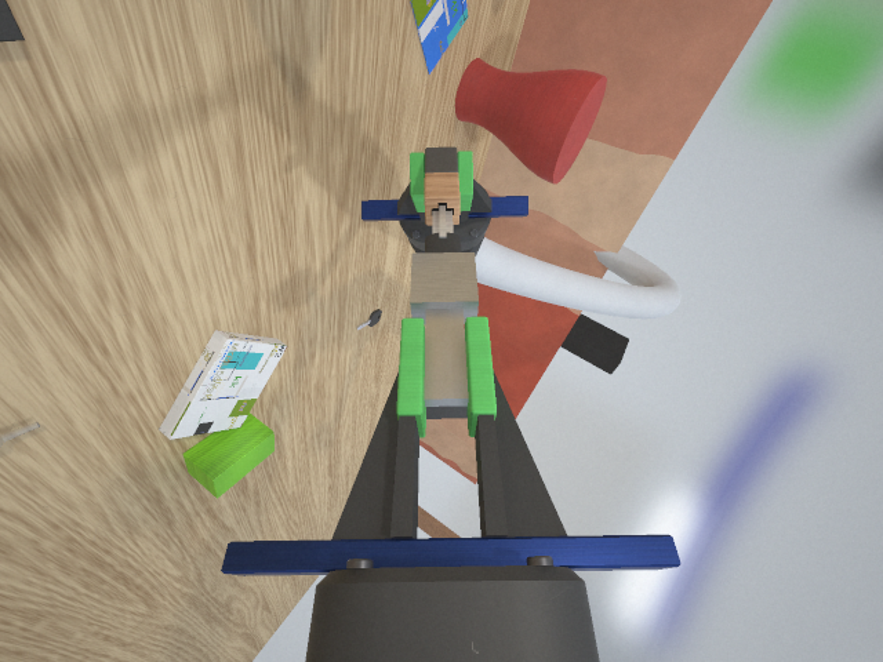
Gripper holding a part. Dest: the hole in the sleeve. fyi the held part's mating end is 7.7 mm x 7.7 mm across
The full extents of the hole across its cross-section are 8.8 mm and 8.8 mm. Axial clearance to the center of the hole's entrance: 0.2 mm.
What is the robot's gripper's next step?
It's lined up and straight, so push it straight in.
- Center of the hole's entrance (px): (442, 212)
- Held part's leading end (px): (442, 213)
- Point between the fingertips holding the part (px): (445, 334)
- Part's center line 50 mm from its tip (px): (444, 315)
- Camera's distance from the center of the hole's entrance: 16.0 cm
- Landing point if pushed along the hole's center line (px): (442, 213)
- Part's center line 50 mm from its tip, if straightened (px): (444, 315)
